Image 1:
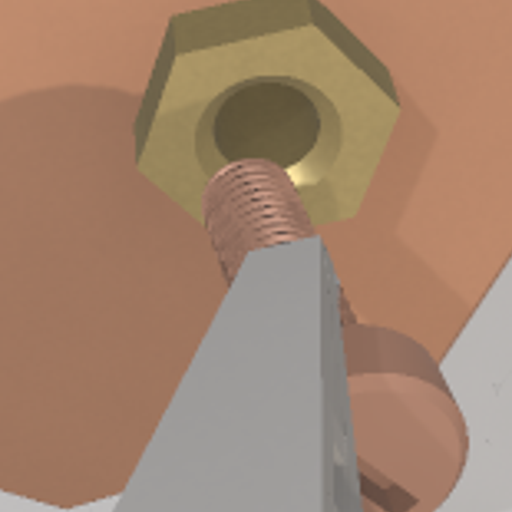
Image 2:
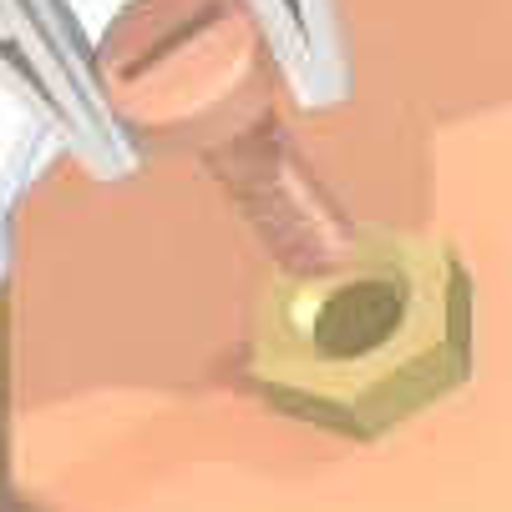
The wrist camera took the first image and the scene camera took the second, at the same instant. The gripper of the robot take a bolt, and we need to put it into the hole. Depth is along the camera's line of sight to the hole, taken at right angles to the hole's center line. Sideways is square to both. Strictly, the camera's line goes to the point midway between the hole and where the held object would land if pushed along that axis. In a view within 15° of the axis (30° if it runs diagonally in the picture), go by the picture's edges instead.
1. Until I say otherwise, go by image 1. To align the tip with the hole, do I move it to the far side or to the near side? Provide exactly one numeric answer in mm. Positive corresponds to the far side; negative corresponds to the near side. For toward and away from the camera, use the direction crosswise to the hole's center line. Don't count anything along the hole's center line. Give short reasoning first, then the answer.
Image 1: tip at [247, 198], hole at [268, 139]
Image 2: tip at [318, 245], hole at [350, 308]
Let g be the gap along the axis, d the offset away from image 1's camera, and s the offset to the right in image 1
s ≈ -2.6 mm
In image 1 it looks 4.3 mm out along the axis: 0.55 g + 0.84 d + 0.01 s = 4.3
In image 2 it looks 0.7 mm across the axis (right is positive): -0.86 d - 0.52 s = 0.7
Solving: g = 6.7 mm, d = 0.8 mm
Answer: -0.8
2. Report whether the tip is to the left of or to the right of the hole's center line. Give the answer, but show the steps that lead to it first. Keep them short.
Tip at [247, 198], hole at [268, 139]
Gap along the axis ≈ 6.9 mm
Pushed straight in, it lands at [239, 151]
Its miss has a component of 30.7 px left
Scale that way ≈ 11.96 px/mm
Offset = 30.7 / 11.96 = 2.6 mm
Answer: left
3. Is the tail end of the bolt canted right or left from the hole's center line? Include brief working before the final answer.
Tip at [247, 198]
30 mm back along its center line: [341, 430]
If it were straight, that would be at [288, 452]
The difference has a component of 56.0 px right
At about 15.15 px/mm, that's 56.0 / 15.15 = 3.7 mm
Its tail end leans asin(3.7 / 30) = 7° that way, so its tip points left
Answer: right
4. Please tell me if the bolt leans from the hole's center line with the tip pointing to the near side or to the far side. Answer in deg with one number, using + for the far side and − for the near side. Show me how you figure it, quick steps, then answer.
If it were straight, the bolt would be seen about 35° from end-on
It's seen about 34° from end-on
Its tail end leans 35 - 34 = 1° to the near side, so its tip points to the far side
Answer: 1
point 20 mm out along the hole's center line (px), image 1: [296, 284]
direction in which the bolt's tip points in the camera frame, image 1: [-0.21, -0.40, 0.89]
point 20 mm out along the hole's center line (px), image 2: [268, 180]
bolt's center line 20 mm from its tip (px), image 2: [237, 133]
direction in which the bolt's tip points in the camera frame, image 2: [0.34, 0.44, 0.83]
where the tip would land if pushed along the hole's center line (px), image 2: [346, 288]
